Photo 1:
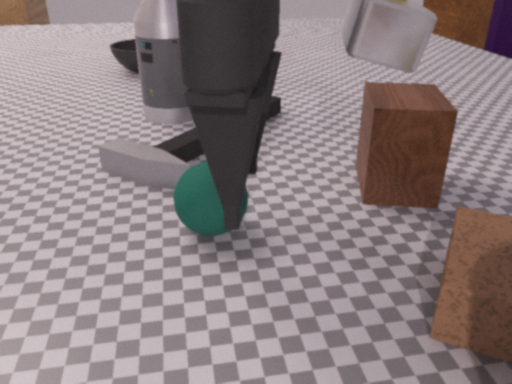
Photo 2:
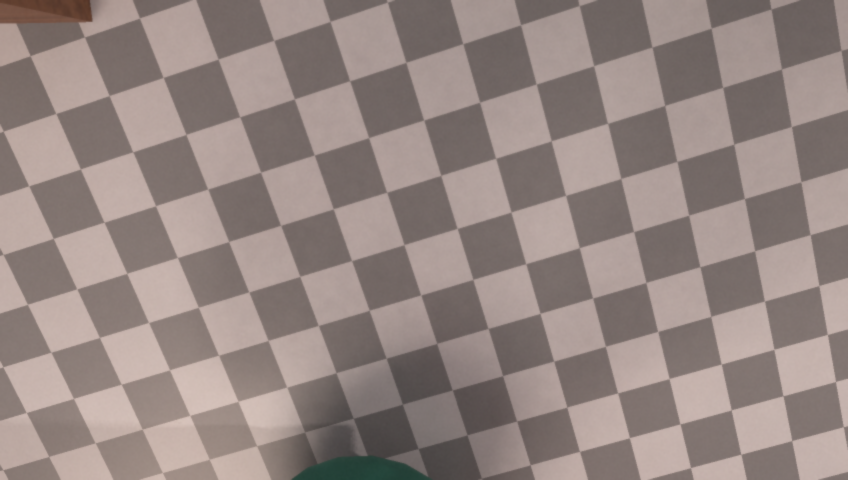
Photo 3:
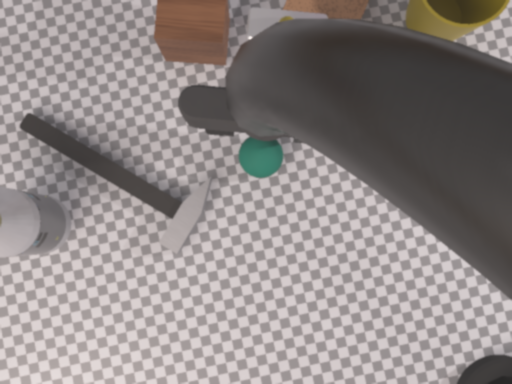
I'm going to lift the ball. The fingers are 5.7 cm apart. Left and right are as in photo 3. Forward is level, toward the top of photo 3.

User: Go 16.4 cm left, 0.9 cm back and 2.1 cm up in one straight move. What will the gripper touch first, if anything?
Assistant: The ball
